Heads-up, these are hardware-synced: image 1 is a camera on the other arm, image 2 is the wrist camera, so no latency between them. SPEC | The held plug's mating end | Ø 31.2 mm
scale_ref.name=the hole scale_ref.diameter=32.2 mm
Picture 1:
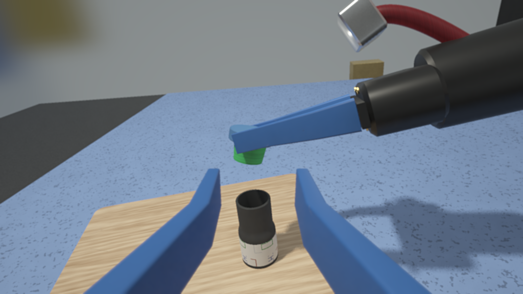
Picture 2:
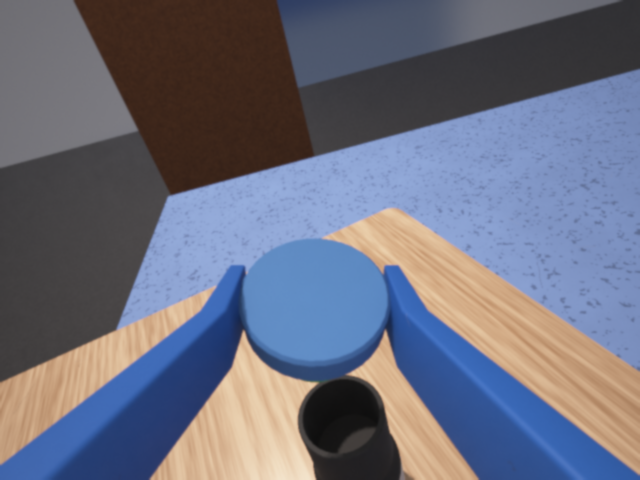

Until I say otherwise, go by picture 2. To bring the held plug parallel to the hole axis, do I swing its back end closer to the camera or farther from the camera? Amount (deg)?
Farther, 16°
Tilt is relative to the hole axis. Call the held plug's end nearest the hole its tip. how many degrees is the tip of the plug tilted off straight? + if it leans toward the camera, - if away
-16°
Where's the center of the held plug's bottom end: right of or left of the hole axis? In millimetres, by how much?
Left, 0.4 mm
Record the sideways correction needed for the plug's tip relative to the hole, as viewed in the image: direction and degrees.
Right, 9°
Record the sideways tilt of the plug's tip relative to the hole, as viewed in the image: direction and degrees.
Left, 9°
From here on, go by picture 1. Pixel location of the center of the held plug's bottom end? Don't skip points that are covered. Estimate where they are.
[247, 160]
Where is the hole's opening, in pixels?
[252, 198]
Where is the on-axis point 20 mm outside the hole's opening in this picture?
[250, 182]
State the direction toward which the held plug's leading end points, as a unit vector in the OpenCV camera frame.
[-0.17, 0.95, 0.26]
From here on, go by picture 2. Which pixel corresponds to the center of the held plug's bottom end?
[314, 342]
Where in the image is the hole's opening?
[340, 413]
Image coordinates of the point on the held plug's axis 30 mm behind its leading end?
[314, 292]
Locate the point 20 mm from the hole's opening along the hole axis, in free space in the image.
[330, 384]
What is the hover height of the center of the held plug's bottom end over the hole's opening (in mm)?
45.3 mm
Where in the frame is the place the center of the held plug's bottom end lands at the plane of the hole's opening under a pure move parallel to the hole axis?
[339, 413]
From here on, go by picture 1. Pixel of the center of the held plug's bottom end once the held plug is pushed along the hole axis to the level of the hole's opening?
[252, 198]
